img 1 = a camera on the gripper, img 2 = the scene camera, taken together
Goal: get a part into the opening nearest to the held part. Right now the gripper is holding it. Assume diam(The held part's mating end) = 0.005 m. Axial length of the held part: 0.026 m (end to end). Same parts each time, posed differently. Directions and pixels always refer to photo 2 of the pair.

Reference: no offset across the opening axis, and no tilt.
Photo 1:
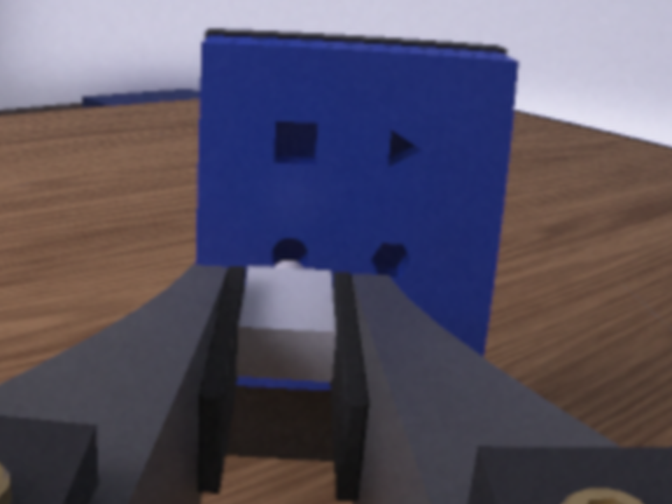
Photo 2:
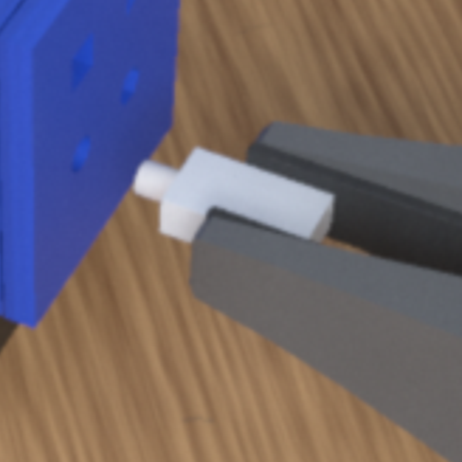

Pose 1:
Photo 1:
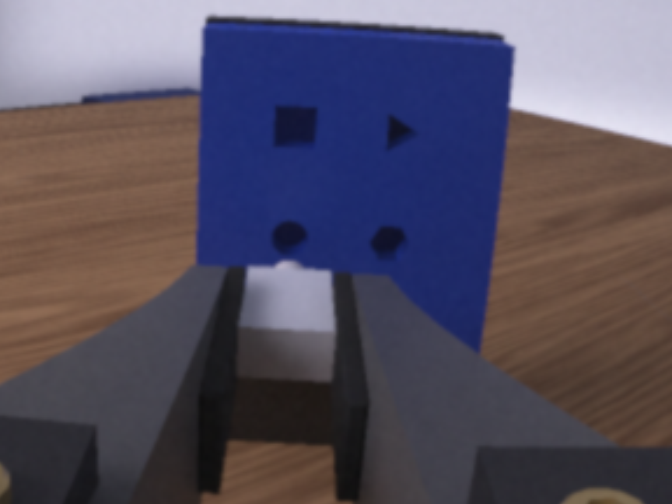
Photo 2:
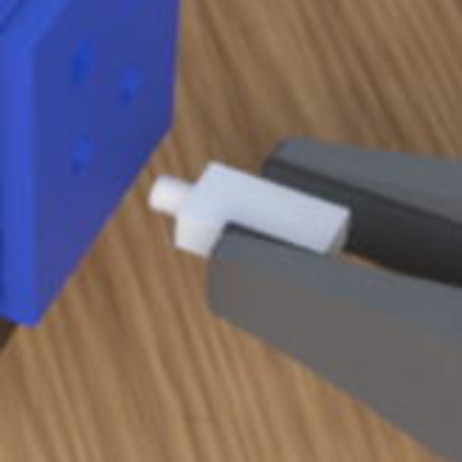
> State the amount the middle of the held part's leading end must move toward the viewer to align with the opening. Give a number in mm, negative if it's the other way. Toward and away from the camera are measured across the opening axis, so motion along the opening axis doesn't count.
1.6
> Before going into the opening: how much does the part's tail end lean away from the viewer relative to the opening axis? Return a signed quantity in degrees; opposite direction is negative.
0
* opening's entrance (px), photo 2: (81, 154)
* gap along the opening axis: 11.9 mm

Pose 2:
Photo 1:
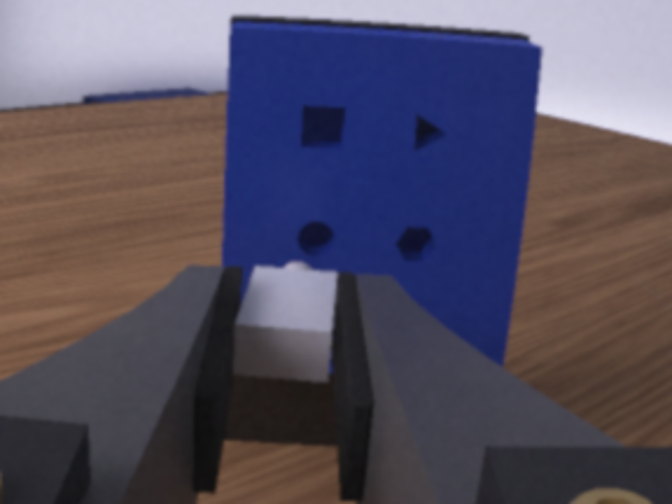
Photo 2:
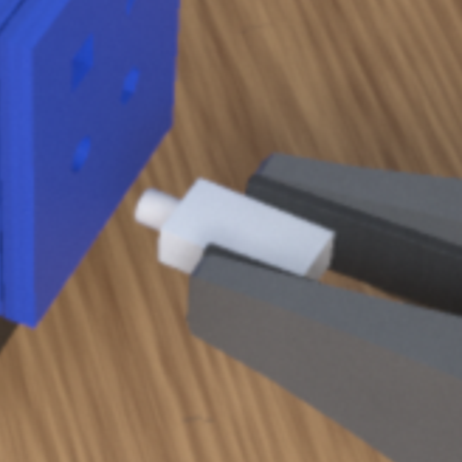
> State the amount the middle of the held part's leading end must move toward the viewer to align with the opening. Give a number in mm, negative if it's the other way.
0.0
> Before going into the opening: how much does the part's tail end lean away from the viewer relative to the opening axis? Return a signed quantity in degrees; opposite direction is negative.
-3
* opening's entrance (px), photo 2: (81, 154)
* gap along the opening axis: 11.2 mm

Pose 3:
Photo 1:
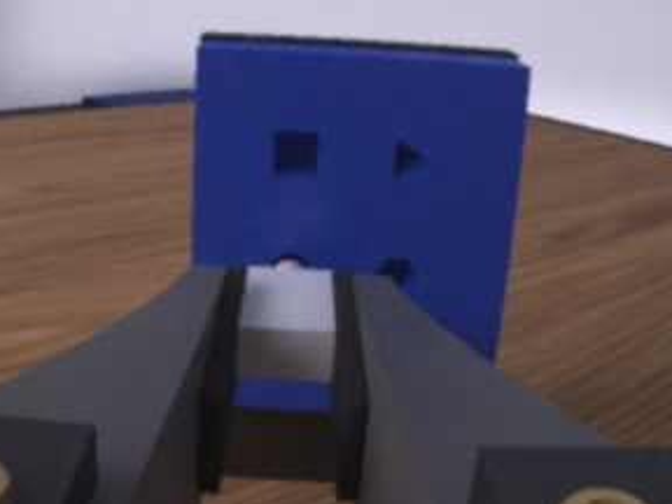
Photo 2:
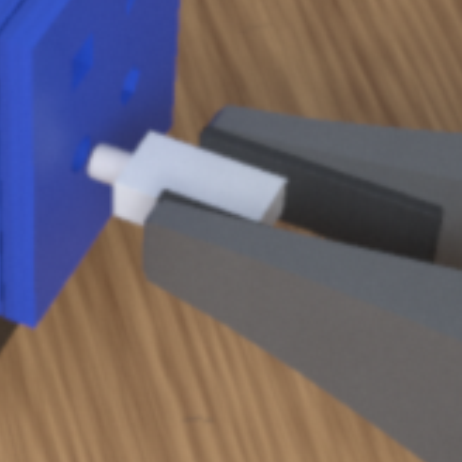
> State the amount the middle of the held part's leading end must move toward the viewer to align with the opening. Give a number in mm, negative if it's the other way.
0.0
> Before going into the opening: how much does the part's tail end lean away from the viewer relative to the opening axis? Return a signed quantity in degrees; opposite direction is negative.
0
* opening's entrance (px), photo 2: (81, 154)
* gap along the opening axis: 2.4 mm
